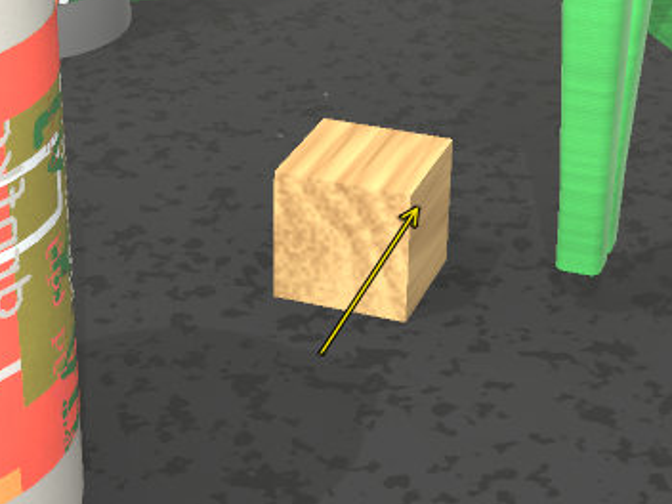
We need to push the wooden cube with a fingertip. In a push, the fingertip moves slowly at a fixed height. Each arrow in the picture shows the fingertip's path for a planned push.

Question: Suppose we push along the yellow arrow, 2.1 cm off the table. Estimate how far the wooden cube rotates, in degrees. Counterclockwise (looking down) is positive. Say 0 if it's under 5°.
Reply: 38
